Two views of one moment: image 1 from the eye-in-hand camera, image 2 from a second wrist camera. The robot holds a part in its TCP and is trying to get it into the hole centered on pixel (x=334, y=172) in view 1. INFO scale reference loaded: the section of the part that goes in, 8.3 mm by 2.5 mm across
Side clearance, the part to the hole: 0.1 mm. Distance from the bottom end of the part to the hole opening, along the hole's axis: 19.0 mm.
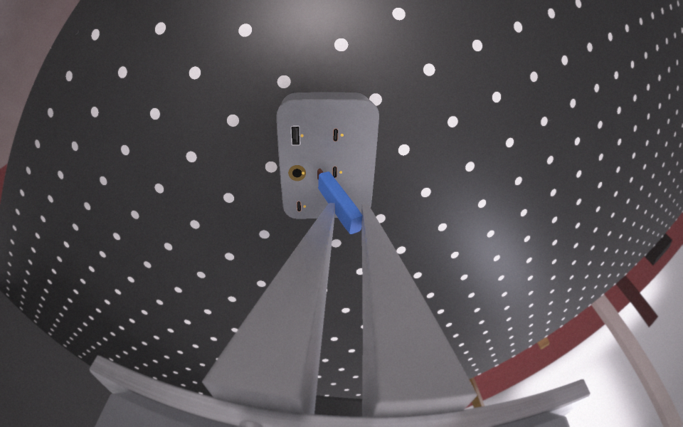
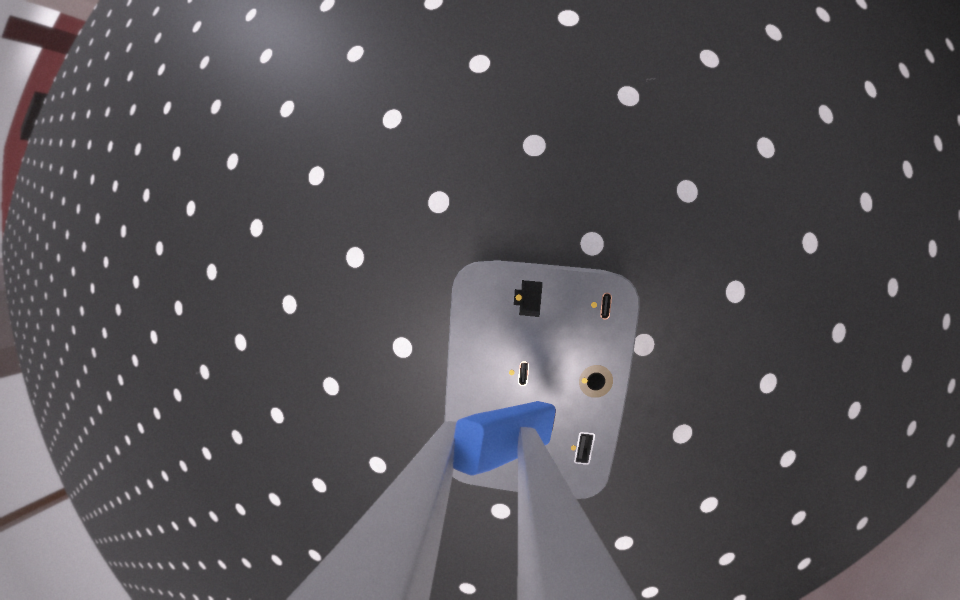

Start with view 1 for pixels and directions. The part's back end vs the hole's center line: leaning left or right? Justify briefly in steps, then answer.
Leading end at x=319, y=173
30 mm back along its center line: x=341, y=204
If it were straight, that would be at x=320, y=198
The difference has a component of 19.6 px right
At about 1.9 px/mm, that's 19.6 / 1.9 = 10.3 mm
Its back end leans asin(10.3 / 30) = 20° that way, so its leading end points left
So: right
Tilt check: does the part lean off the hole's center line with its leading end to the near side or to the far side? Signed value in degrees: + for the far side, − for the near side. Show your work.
Leading end at x=319, y=173
30 mm back along its center line: x=341, y=204
If it were straight, that would be at x=320, y=198
The difference has a component of 12.1 px to the far side
At about 1.63 px/mm, that's 12.1 / 1.63 = 7.4 mm
Its back end leans asin(7.4 / 30) = 14° that way, so its leading end points to the near side
So: -14
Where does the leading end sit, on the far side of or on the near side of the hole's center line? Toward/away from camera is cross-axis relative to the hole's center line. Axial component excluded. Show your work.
View 1: leading end at x=319, y=173, hole at x=334, y=172
View 2: leading end at x=551, y=419, hole at x=523, y=373
Let g be the gap along the axis, d the offset away from view 1's camera, and s the offset to the right in view 1
s ≈ -10.2 mm
In view 1 it looks -1.0 mm out along the axis: 0.42 g + 0.9 d + 0.06 s = -1.0
In view 2 it looks 11.0 mm out along the axis: 0.31 g - 0.9 d + 0.31 s = 11.0
Solving: g = 18.9 mm, d = -9.2 mm
So: near side
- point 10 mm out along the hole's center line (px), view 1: x=336, y=178
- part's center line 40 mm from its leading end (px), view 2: x=482, y=442
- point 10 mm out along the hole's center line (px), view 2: x=520, y=382
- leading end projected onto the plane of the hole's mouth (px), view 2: x=552, y=398
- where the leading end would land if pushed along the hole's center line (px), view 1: x=318, y=161
